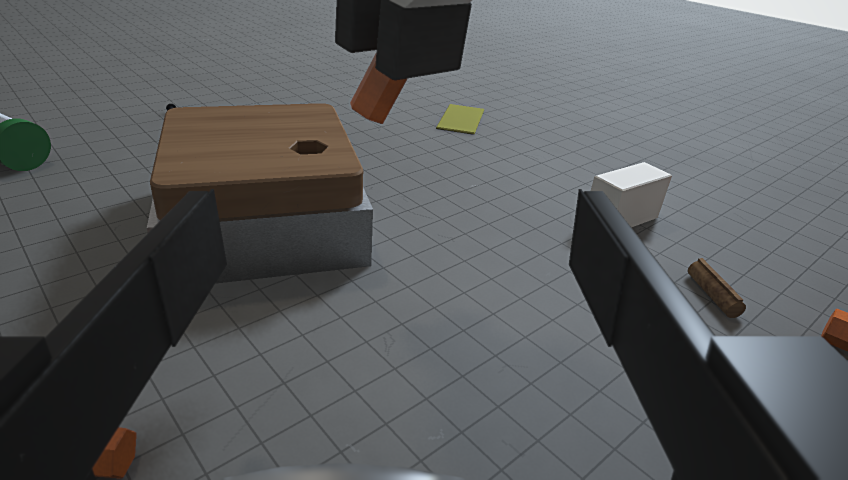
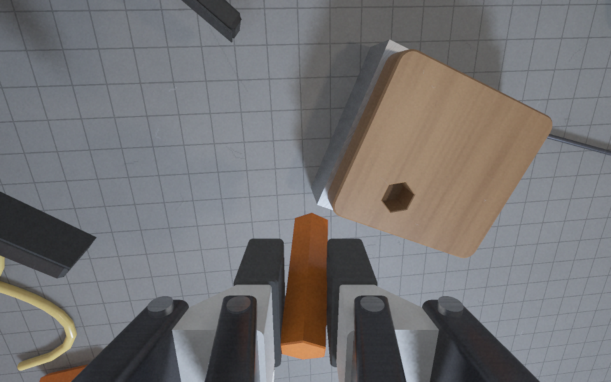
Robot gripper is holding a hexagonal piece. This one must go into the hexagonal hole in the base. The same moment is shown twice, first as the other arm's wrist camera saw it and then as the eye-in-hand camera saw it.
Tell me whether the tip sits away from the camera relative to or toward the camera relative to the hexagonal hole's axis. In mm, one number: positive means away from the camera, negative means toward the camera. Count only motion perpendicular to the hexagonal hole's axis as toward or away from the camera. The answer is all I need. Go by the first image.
-38

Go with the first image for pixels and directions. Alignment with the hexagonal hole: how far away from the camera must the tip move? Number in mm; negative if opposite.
+38

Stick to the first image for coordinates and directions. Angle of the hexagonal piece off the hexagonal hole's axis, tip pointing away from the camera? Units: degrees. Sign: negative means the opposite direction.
-6

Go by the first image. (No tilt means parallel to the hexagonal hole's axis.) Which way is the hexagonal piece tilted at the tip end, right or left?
Left

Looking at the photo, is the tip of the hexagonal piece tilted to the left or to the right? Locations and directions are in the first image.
To the left.

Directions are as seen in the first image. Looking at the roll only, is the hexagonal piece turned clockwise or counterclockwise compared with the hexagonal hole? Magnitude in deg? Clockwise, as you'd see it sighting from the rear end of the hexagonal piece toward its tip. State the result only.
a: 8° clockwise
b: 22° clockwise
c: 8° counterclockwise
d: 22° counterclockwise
d
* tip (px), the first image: [365, 114]
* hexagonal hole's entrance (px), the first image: [308, 146]
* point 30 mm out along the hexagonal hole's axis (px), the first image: [306, 73]
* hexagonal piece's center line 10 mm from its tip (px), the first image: [380, 87]
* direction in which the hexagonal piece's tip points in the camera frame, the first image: [-0.50, 0.80, 0.33]
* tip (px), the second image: [311, 224]
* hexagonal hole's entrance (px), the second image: [398, 197]
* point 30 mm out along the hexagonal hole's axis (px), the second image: [430, 225]
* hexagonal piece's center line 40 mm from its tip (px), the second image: [303, 343]
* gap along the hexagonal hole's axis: 29 mm
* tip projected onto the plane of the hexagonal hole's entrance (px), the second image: [303, 196]
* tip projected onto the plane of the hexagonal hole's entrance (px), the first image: [364, 190]

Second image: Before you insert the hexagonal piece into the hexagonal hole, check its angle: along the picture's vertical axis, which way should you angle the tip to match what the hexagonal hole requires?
Down
